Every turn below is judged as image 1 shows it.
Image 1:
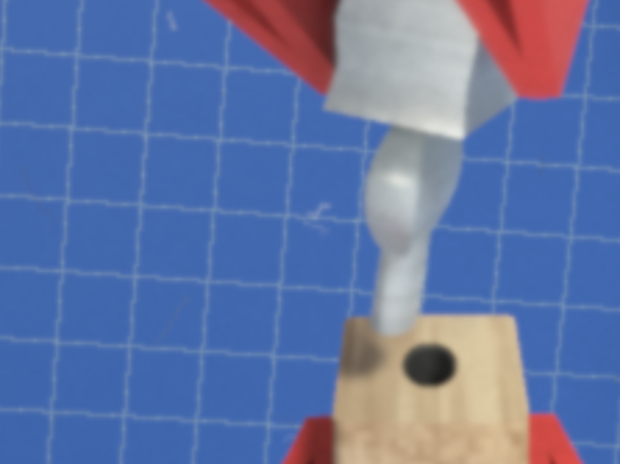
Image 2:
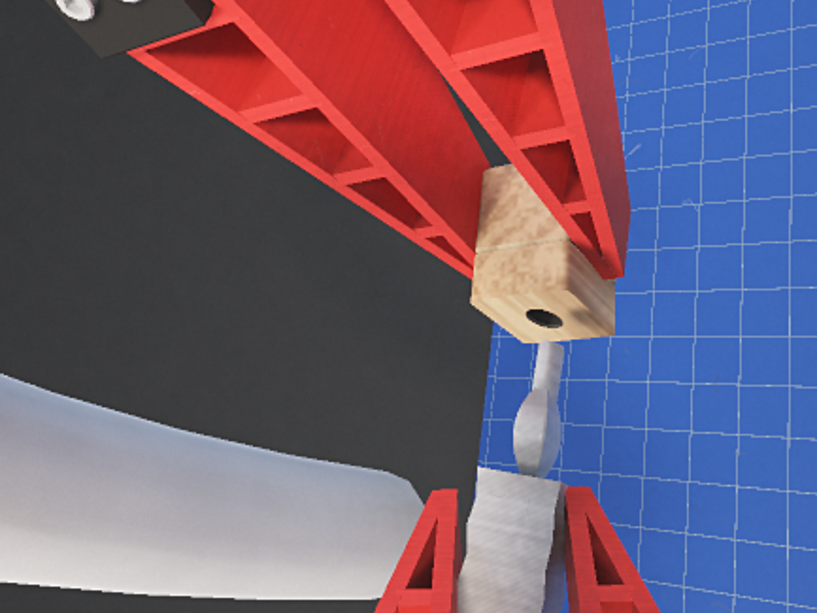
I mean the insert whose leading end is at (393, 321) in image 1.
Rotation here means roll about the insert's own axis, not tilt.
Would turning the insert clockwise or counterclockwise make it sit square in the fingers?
Clockwise
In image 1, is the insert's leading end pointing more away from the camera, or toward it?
Away
